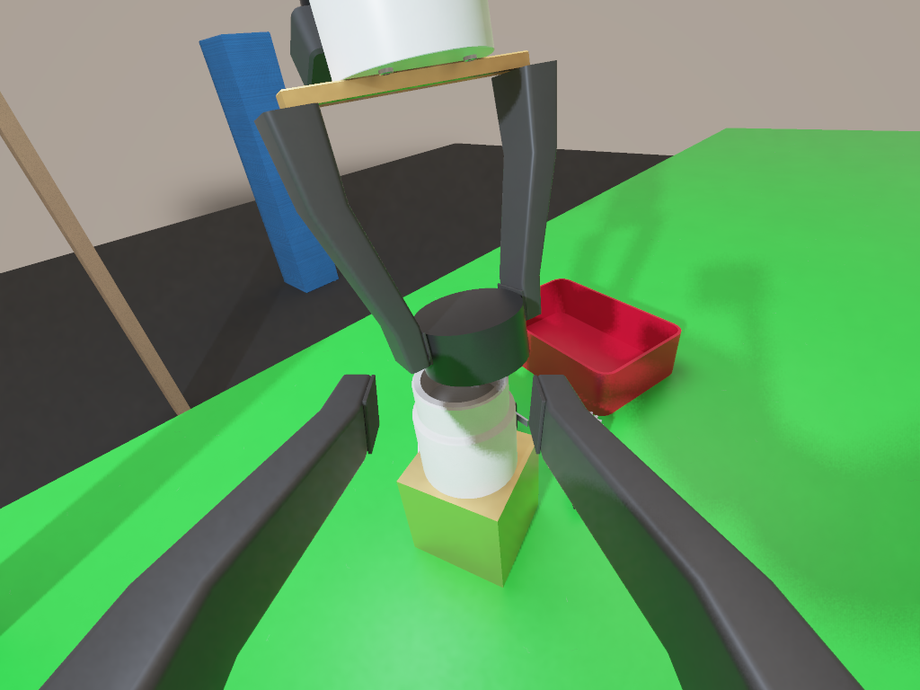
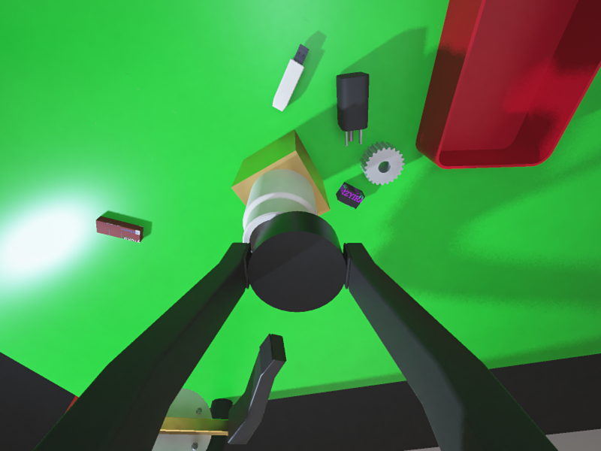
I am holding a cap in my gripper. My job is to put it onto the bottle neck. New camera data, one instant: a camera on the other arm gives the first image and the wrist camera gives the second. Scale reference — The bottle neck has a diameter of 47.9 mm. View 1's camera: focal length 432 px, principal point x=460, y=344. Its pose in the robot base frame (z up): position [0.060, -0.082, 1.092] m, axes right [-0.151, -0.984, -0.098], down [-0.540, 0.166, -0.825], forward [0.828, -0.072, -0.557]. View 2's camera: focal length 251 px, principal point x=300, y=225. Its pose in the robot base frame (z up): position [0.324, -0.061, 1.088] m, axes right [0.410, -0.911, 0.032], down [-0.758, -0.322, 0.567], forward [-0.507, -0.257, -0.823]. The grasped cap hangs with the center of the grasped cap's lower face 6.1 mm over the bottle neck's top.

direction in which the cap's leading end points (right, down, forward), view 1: [0.20, 0.87, 0.45]
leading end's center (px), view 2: x=297, y=249
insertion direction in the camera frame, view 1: [0.10, 0.82, 0.56]
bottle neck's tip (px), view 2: x=279, y=244
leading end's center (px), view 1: x=476, y=357
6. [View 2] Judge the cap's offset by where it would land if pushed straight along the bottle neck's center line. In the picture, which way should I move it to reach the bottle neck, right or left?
left
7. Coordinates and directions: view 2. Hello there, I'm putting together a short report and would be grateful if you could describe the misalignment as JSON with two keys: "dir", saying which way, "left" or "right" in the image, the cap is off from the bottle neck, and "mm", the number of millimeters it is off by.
{"dir": "right", "mm": 11.0}
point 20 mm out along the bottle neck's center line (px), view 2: x=278, y=265
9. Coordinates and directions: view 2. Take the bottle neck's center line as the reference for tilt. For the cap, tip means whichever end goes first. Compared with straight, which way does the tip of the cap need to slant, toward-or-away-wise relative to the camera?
Toward the camera
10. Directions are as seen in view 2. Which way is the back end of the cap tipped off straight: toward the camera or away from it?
The back end is tipped toward the camera.
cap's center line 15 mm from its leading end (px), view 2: x=297, y=263
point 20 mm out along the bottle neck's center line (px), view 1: x=455, y=342
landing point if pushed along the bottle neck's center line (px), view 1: x=477, y=367
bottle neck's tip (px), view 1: x=459, y=375
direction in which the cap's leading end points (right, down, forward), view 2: [-0.01, -0.43, 0.90]
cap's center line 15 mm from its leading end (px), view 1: x=471, y=330
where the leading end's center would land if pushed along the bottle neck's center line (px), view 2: x=297, y=243
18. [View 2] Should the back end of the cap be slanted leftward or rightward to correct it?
It should be slanted rightward.
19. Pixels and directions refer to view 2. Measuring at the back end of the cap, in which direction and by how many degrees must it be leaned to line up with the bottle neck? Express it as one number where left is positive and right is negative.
-1.5°
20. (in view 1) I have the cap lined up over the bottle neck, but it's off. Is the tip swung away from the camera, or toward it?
Toward the camera.
